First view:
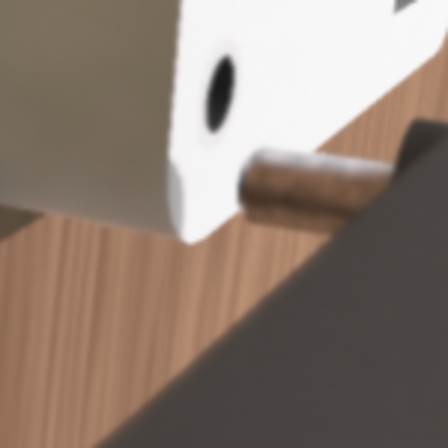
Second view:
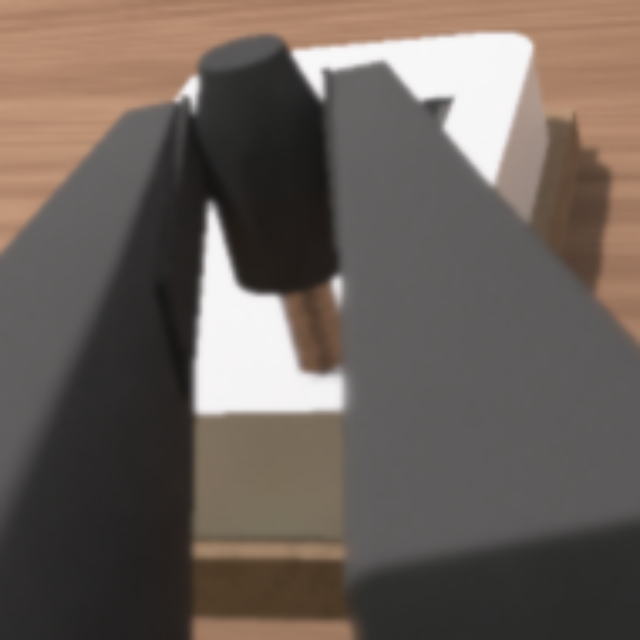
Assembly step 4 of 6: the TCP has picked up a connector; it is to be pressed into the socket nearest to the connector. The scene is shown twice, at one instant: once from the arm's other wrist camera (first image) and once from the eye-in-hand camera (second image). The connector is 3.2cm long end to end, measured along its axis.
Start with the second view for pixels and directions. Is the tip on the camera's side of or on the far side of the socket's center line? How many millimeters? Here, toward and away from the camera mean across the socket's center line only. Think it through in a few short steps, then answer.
The second view: tip at (325, 365), socket at (335, 358)
The first view: tip at (245, 182), socket at (219, 94)
Let g be the gap along the axis, d the offset away from the second view's camera, and s the offset to the right in the second view
s ≈ -1.1 mm
In the second view it looks -0.4 mm out along the axis: 0.86 g + 0.52 d = -0.4
In the first view it looks 5.6 mm across the axis (down is positive): -0.61 d + 0.8 s = 5.6
Solving: g = 6.0 mm, d = -10.6 mm
Final answer: camera's side, 10.6 mm
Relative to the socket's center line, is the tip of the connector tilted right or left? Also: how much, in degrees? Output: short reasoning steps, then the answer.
Tip at (325, 365)
30 mm back along its center line: (246, 74)
If it were straight, that would be at (260, 74)
The difference has a component of 13.5 px left
At about 11.01 px/mm, that's 13.5 / 11.01 = 1.2 mm
Its tail end leans asin(1.2 / 30) = 2° that way, so its tip points right
Final answer: right, 2°
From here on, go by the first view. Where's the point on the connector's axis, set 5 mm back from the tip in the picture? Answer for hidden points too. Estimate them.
(317, 193)
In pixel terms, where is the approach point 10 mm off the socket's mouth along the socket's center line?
(351, 121)
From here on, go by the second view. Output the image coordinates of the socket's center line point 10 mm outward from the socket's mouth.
(316, 271)
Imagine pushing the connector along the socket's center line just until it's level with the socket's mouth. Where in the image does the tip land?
(338, 420)
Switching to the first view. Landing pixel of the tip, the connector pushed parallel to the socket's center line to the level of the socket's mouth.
(159, 164)
